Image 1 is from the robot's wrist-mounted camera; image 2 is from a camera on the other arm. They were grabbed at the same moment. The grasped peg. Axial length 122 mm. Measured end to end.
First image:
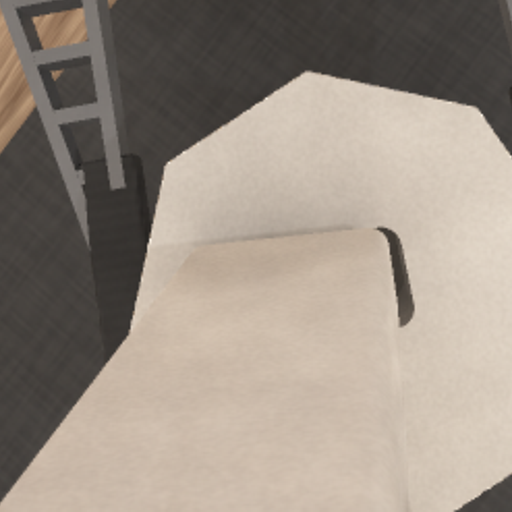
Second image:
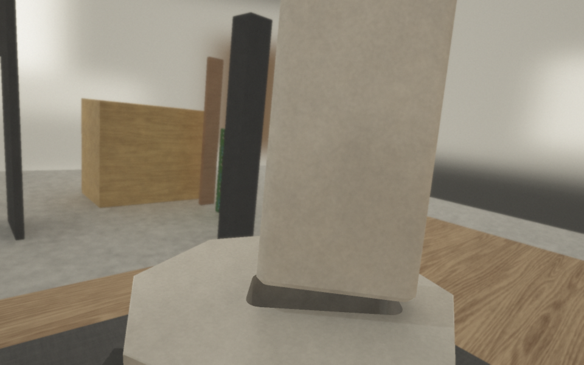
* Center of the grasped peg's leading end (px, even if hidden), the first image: (291, 283)
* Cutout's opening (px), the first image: (307, 291)
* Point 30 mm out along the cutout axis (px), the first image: (299, 324)
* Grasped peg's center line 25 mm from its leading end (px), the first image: (278, 326)
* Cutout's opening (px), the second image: (322, 291)
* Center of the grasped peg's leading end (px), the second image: (333, 281)
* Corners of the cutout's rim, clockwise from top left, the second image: (254, 272), (387, 280), (406, 316), (243, 306)
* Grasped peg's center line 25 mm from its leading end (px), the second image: (346, 161)
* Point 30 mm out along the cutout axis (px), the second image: (332, 153)
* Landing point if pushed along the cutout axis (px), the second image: (331, 296)
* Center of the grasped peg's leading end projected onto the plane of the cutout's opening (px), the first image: (292, 280)
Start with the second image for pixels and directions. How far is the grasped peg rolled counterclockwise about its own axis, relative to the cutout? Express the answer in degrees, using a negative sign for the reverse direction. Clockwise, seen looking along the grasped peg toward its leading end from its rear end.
-3
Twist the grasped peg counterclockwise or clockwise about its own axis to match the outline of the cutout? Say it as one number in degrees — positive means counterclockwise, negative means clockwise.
3
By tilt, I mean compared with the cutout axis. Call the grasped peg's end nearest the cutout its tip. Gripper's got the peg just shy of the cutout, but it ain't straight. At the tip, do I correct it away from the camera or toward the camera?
Away
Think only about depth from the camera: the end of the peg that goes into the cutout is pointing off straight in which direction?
Toward the camera
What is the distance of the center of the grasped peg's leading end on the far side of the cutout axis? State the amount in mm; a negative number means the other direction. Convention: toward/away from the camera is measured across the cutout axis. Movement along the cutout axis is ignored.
-1.7
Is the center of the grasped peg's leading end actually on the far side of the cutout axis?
No
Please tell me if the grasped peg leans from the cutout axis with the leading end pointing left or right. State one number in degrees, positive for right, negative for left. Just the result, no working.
-2
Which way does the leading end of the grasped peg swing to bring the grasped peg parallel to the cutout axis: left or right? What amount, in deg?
2° right
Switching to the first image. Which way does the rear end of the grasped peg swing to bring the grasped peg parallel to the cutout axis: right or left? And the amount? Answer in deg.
2° right
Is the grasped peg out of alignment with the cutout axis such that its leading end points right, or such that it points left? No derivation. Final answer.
Right
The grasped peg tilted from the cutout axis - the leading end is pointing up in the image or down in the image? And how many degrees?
5° up
